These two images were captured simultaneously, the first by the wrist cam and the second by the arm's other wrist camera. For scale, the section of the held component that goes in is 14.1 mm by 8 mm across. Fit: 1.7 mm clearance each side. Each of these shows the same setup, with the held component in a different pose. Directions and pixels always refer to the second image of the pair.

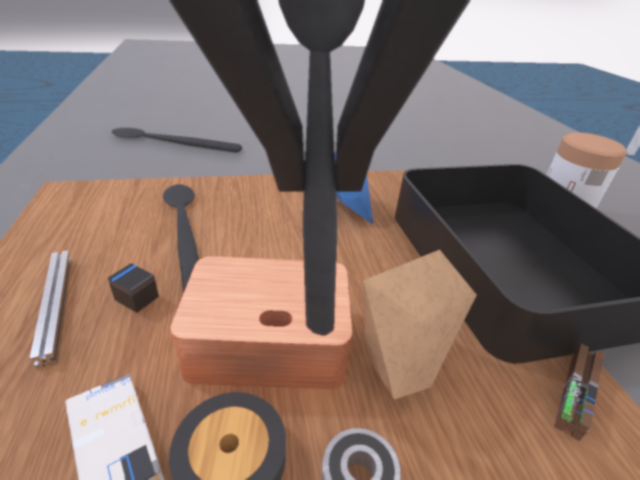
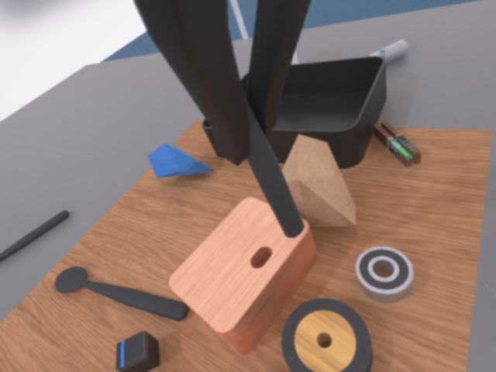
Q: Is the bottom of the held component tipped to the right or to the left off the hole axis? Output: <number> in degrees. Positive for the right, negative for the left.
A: +3
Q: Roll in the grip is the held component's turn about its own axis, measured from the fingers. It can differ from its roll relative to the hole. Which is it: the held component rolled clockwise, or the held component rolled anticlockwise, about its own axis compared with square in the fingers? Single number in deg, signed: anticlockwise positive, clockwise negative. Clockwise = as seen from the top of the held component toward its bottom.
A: -21
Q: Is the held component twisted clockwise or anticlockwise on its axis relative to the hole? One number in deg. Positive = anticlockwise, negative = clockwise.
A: -21
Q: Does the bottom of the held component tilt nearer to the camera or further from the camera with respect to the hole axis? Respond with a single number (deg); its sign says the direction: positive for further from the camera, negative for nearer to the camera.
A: +2
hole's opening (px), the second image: [261, 257]
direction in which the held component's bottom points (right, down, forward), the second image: [0.36, 0.65, 0.66]
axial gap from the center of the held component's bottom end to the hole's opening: 8.7 mm

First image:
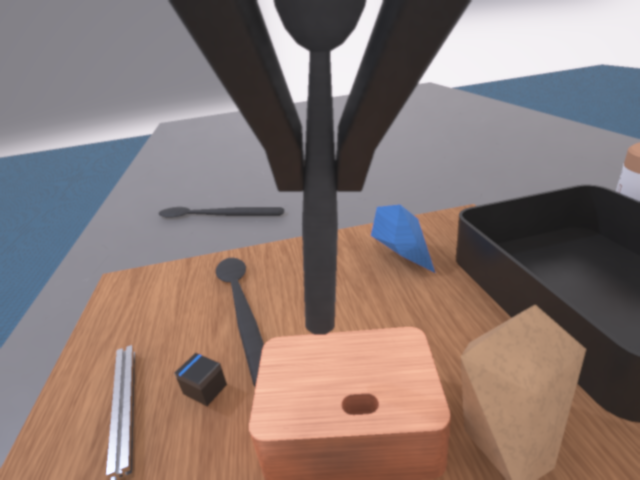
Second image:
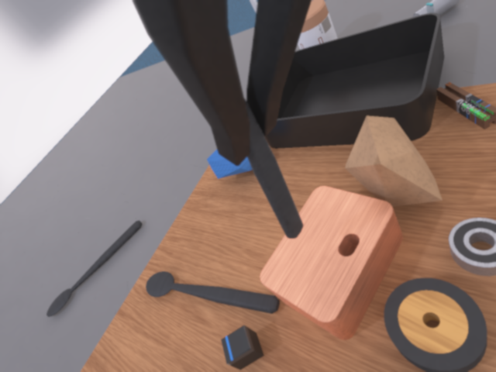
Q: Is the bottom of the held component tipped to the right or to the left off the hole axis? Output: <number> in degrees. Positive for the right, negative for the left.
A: -8
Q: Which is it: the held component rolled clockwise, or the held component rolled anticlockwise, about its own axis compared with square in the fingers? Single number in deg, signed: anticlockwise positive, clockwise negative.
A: 0
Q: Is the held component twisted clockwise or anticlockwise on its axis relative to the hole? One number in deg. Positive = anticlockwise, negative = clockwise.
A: 0
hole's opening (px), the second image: [348, 244]
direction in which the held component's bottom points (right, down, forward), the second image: [0.36, 0.65, 0.66]
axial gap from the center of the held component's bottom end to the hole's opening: 28.3 mm

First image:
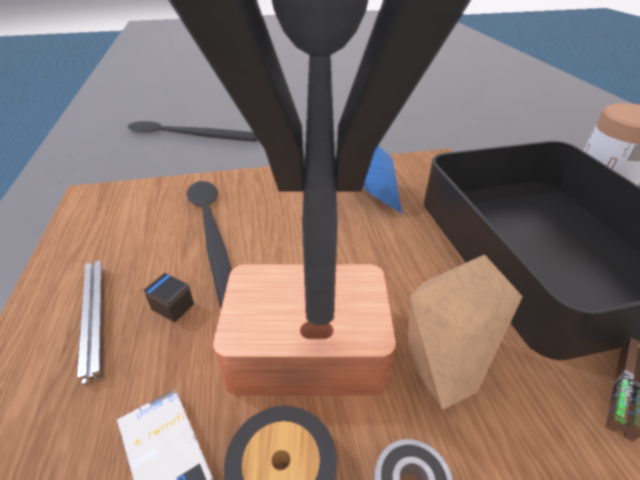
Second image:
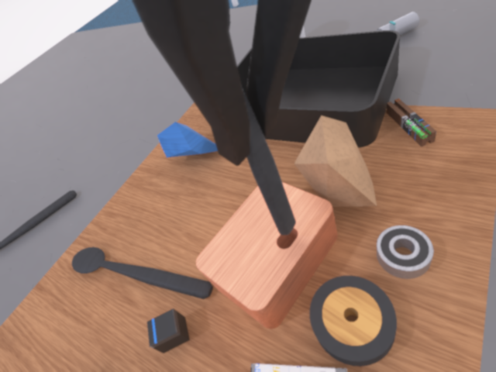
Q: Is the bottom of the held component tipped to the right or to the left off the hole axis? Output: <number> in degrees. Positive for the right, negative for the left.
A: 0
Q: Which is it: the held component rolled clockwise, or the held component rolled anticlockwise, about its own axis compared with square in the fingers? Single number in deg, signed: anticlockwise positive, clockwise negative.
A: 0
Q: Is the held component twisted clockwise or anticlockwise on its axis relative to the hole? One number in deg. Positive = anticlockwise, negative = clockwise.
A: 0
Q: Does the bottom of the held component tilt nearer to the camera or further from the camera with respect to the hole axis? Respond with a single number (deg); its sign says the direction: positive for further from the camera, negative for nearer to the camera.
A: 0
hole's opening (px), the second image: [287, 238]
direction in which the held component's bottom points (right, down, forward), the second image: [0.31, 0.63, 0.71]
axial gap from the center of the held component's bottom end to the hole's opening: 10.5 mm
